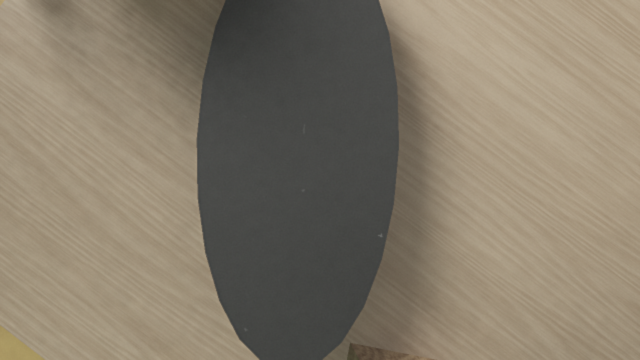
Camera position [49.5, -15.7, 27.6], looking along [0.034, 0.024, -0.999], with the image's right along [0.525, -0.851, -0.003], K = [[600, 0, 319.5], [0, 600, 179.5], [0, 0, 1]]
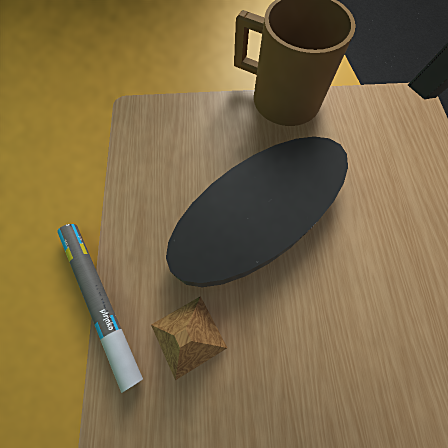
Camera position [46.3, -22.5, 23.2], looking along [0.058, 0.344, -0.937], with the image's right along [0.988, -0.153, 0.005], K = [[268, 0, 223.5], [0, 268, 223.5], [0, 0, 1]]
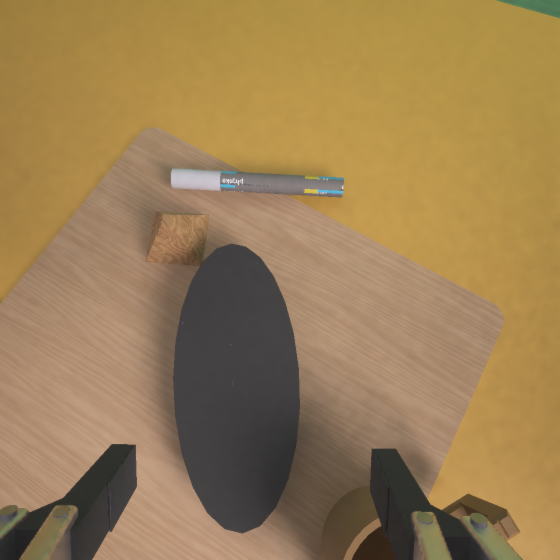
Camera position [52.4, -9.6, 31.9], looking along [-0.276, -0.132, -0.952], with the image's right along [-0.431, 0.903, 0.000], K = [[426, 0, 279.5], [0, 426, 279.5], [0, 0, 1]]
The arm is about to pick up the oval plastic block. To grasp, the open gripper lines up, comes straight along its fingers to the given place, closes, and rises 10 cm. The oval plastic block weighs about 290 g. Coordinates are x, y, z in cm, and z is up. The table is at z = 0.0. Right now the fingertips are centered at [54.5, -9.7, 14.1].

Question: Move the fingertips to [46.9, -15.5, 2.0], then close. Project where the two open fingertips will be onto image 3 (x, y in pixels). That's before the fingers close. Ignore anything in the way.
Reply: [176, 306] and [301, 308]

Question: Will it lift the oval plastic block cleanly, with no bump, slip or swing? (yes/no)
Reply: yes
